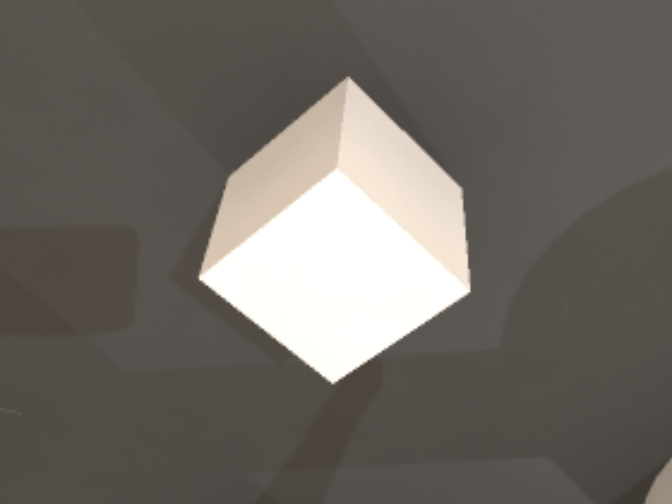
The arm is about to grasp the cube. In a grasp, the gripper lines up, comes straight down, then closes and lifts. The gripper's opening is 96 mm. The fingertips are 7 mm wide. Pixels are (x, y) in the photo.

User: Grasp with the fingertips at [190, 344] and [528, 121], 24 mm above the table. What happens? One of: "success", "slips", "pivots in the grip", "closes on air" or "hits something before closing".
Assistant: success
